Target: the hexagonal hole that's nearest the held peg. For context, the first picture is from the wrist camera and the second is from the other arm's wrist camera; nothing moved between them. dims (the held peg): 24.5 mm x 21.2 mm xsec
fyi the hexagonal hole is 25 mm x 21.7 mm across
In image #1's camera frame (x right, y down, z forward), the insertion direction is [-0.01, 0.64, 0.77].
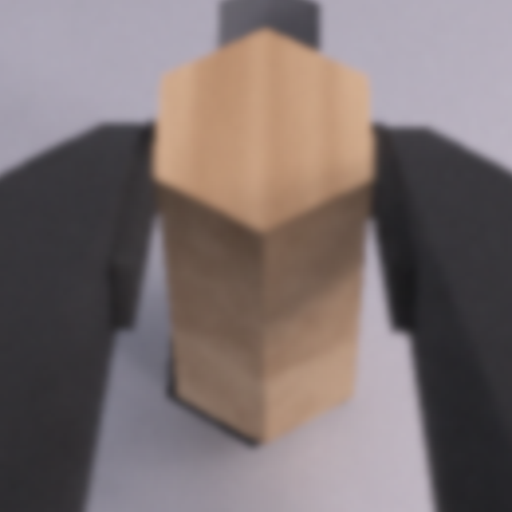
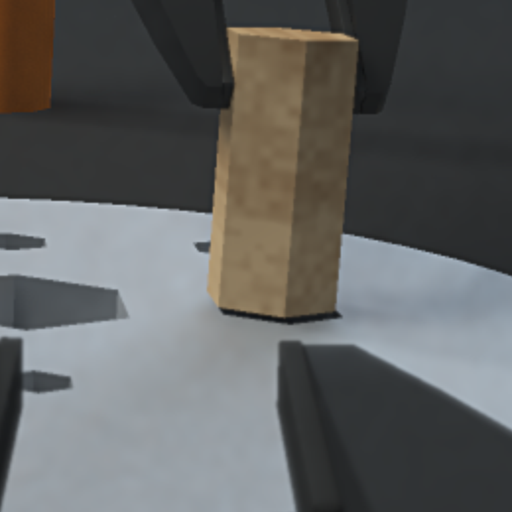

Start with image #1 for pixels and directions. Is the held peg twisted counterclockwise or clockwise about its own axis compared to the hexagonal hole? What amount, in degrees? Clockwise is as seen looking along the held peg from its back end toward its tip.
counterclockwise, 1 degree

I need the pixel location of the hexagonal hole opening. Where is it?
(256, 353)

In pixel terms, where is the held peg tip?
(266, 350)

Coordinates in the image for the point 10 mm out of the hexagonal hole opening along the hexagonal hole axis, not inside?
(256, 314)

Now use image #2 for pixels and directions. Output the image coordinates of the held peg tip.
(270, 301)

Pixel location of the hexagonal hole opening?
(277, 307)

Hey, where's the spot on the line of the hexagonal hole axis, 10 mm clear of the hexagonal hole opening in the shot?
(280, 253)

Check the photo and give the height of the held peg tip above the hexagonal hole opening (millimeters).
1.2 mm

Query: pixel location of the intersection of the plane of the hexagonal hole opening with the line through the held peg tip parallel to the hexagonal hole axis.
(269, 307)

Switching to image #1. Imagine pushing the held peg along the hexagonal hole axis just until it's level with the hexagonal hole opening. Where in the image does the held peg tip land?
(266, 354)

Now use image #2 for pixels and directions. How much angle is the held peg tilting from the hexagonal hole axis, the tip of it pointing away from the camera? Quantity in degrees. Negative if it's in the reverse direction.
0
